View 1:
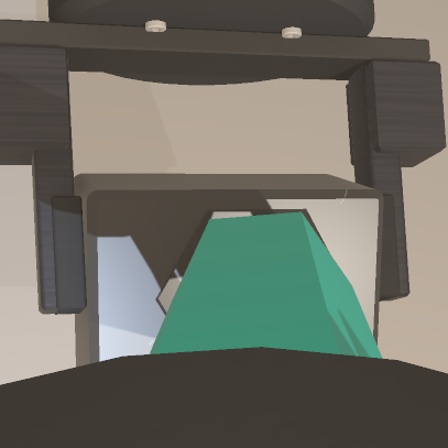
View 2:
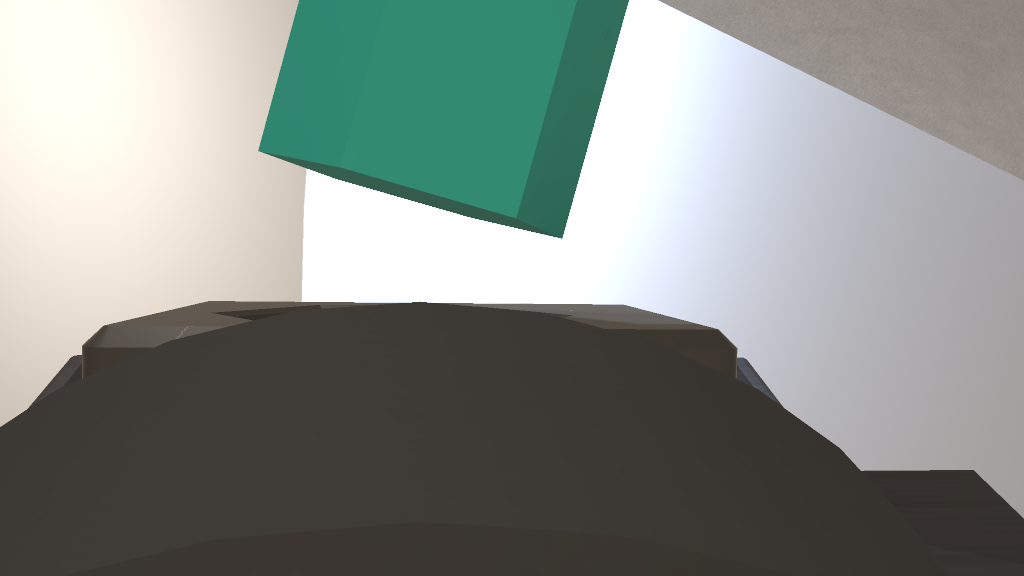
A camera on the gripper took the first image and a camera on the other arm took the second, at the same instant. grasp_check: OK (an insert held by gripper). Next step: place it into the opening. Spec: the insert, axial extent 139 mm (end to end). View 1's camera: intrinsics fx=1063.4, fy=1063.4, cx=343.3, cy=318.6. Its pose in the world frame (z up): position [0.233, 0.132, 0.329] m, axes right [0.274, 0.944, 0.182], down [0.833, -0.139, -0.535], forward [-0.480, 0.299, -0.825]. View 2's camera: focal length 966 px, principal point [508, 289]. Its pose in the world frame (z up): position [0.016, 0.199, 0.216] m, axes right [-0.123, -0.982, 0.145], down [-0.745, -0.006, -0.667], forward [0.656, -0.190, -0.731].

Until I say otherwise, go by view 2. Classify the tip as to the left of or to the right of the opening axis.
Right
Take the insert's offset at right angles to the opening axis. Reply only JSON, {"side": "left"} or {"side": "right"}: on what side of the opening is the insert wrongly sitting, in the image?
{"side": "right"}
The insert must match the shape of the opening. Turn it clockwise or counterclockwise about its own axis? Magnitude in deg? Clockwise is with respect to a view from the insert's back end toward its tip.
Clockwise, 6°
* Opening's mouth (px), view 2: [395, 314]
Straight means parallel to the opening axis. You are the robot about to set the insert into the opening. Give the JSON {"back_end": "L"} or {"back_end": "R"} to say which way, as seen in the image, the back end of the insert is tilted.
{"back_end": "R"}
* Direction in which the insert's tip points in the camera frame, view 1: [-0.07, -0.22, 0.97]
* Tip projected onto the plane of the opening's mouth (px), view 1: [246, 280]
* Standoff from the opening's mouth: 16 mm
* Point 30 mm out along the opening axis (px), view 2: [397, 88]
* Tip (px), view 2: [415, 196]
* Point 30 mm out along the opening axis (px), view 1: [290, 324]
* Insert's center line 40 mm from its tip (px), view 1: [261, 334]
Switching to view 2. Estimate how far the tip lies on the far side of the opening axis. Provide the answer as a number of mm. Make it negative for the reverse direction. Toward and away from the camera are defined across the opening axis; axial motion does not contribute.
-4
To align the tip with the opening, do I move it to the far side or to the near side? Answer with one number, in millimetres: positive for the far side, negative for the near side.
+4
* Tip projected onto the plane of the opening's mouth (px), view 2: [414, 316]
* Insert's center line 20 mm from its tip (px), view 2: [456, 46]
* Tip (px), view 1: [262, 293]
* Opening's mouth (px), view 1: [256, 295]
